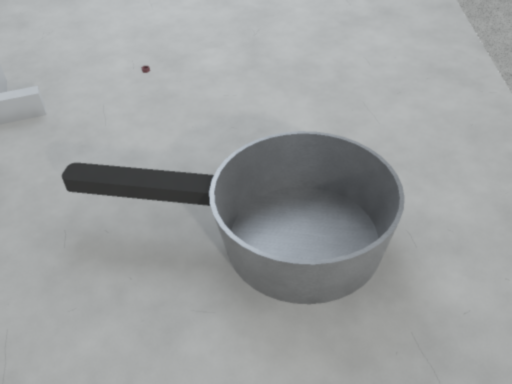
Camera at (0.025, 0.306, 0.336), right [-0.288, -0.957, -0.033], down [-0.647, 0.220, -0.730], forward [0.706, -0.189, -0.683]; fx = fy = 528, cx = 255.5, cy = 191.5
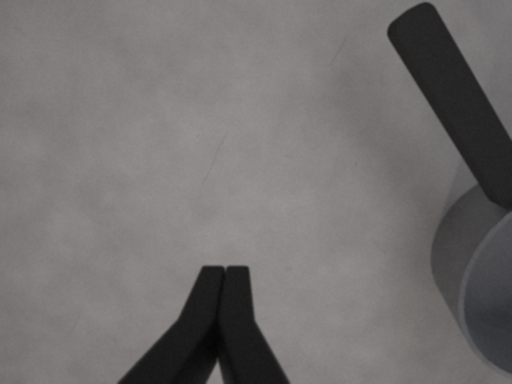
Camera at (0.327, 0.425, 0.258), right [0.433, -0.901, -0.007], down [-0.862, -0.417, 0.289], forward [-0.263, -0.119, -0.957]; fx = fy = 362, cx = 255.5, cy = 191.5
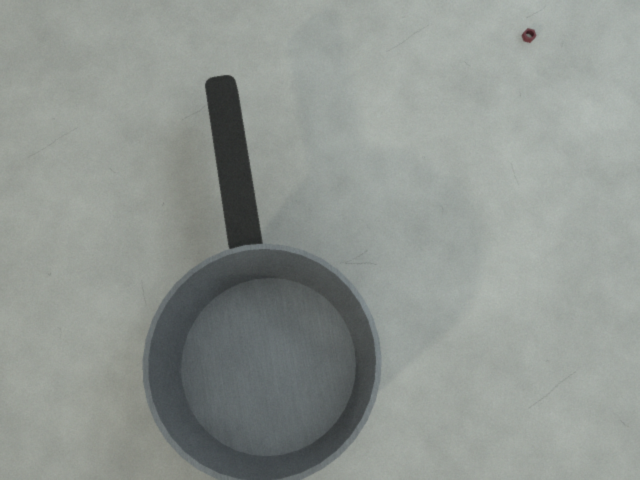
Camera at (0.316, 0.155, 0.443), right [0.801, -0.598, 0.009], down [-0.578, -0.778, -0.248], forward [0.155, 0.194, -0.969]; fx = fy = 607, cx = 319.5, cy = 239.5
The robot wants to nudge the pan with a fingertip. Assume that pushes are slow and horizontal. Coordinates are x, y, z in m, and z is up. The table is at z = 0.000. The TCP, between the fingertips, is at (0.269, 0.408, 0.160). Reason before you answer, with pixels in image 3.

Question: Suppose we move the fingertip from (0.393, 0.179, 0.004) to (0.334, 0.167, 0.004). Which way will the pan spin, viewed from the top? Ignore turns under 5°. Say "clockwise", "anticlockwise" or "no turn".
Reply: Center of mass: (264, 350)
Path: (380, 302) to (324, 365)
Looking along the push, its line passes 0.036 m left of the center of mass.
Pushing on the left turns it clockwise.
Answer: clockwise
